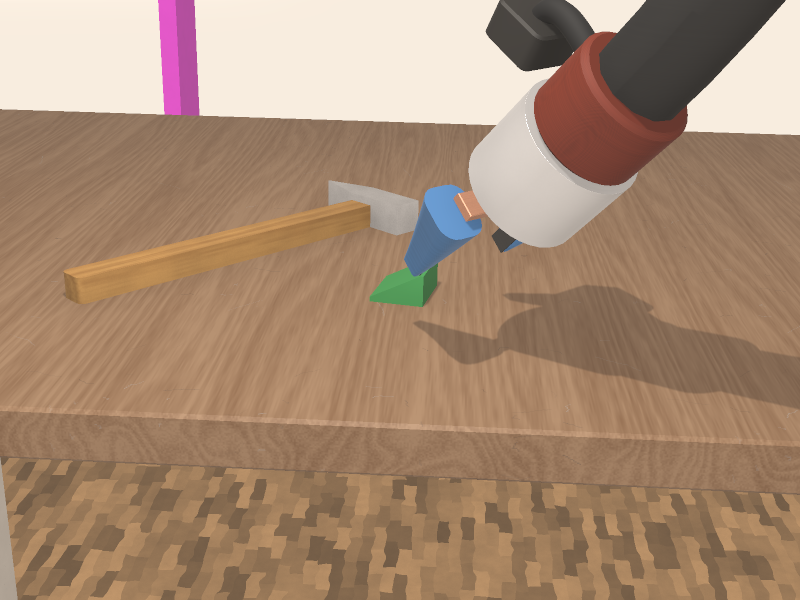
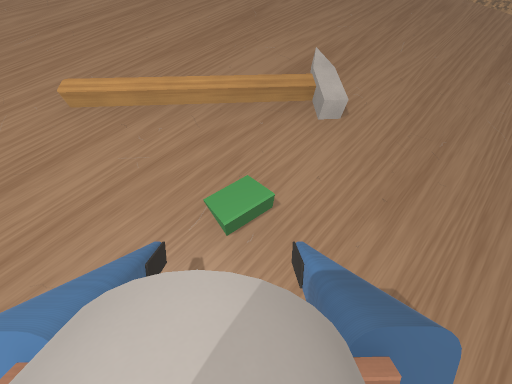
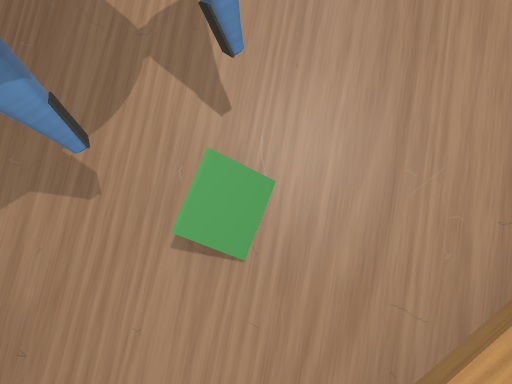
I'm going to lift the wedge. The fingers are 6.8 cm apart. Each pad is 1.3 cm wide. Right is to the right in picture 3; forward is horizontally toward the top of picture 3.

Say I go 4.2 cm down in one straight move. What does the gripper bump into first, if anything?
The table
